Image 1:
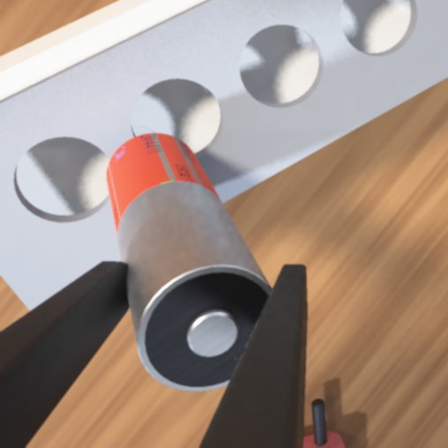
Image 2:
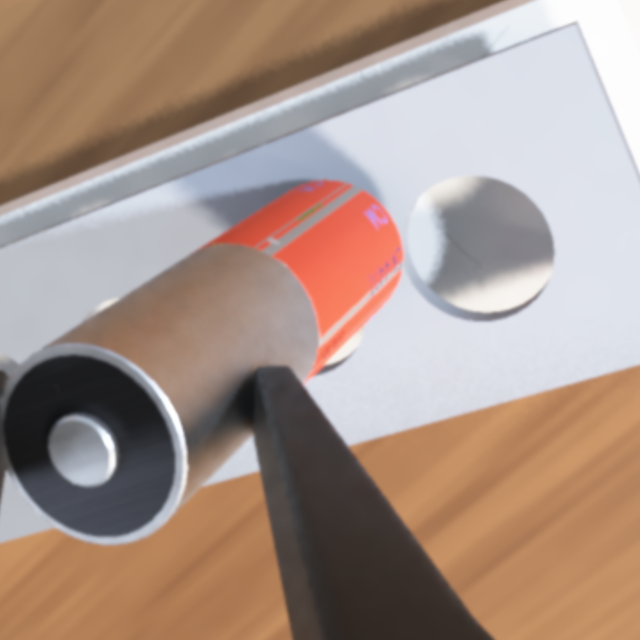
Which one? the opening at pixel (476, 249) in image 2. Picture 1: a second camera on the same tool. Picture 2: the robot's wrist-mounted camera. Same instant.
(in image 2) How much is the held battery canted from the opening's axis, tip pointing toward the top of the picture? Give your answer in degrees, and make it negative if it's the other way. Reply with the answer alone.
0
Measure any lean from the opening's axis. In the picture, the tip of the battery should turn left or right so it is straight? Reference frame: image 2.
left
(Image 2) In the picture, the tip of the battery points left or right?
right
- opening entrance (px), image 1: [65, 180]
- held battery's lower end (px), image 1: [153, 174]
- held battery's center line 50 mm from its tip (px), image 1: [193, 279]
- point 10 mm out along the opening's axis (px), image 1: [62, 197]
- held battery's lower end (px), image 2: [332, 250]
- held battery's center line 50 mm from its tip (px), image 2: [161, 387]
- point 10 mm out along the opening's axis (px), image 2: [461, 272]
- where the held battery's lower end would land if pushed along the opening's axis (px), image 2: [341, 241]
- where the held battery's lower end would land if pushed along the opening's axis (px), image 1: [152, 167]
